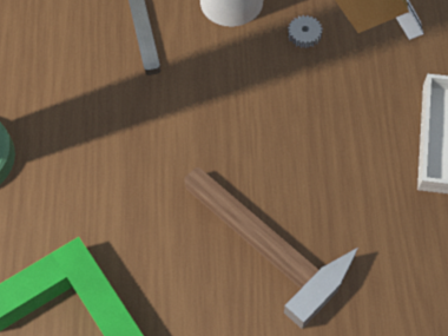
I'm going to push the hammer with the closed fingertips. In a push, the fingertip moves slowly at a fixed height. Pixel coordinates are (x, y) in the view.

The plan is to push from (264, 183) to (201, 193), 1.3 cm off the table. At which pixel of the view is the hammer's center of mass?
(311, 283)

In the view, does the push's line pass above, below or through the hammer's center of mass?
Above it

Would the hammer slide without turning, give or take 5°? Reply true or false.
false
